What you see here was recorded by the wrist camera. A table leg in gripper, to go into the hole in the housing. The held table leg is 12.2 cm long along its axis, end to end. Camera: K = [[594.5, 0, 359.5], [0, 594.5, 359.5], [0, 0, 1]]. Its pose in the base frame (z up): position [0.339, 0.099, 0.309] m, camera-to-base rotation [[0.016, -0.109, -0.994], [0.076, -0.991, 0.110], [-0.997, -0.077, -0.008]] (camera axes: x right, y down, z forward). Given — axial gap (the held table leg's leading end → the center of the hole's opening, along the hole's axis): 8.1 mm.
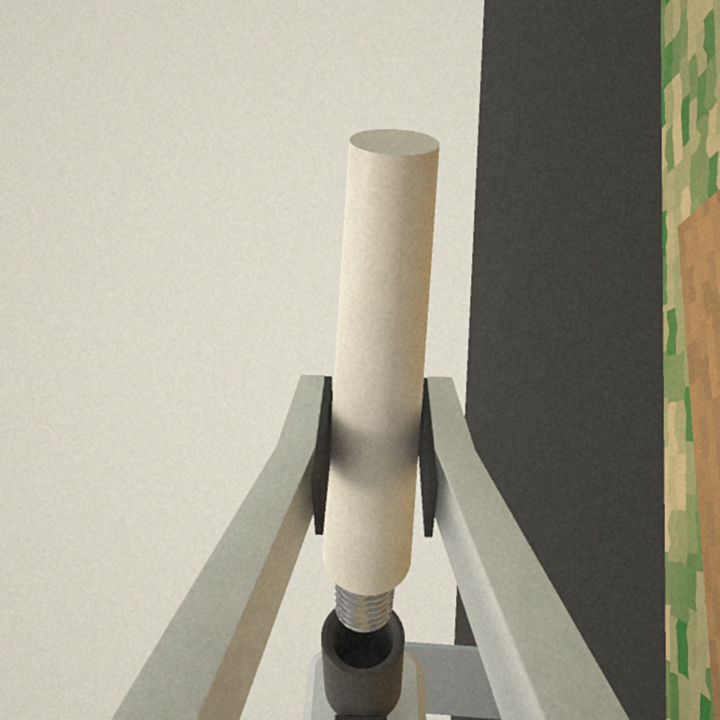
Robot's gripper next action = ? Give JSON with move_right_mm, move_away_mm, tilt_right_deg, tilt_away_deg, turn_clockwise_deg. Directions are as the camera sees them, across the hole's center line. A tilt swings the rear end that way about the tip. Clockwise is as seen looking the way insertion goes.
{"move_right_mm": -0.3, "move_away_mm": -3.4, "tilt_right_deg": -2, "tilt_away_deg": 1, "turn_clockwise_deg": 0}
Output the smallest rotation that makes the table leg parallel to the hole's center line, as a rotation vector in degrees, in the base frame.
[2, -2, 1]
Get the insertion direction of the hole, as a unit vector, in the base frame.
[-0.66, -0.75, -0.07]
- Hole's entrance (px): (362, 634)
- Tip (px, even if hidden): (363, 605)
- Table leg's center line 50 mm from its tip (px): (372, 477)
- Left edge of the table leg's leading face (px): (336, 605)
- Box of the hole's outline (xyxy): [331, 606, 393, 665]
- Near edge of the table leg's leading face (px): (363, 631)
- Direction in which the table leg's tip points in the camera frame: [-0.03, 0.81, 0.59]
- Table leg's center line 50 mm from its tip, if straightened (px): (363, 473)
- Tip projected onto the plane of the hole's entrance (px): (363, 622)
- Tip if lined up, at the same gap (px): (362, 617)
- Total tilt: 2 degrees
